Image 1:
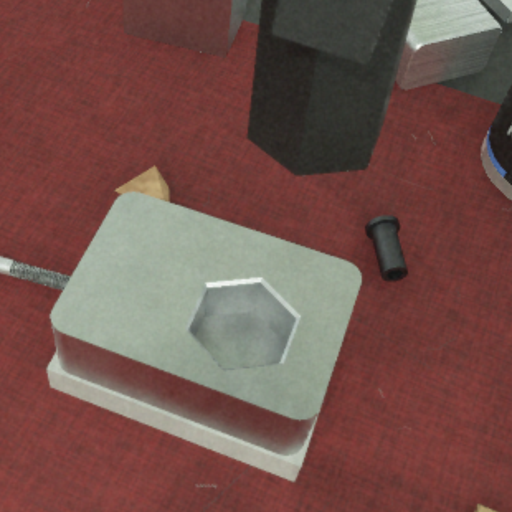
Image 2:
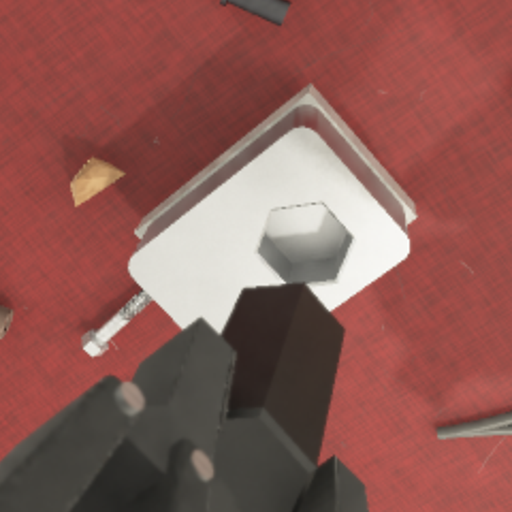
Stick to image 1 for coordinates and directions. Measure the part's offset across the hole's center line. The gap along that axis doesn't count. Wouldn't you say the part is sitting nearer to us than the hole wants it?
No

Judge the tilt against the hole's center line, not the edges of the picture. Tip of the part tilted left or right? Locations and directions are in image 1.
Right

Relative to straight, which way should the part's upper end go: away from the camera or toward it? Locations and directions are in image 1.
Its upper end should go toward the camera.

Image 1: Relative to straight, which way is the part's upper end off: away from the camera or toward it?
Its upper end is off away from the camera.

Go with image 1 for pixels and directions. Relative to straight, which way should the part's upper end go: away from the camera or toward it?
Its upper end should go toward the camera.

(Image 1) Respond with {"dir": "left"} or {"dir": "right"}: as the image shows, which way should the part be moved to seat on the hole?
{"dir": "left"}

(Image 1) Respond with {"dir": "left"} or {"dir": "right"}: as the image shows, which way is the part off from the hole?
{"dir": "right"}

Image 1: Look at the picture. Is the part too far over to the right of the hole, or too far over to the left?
right
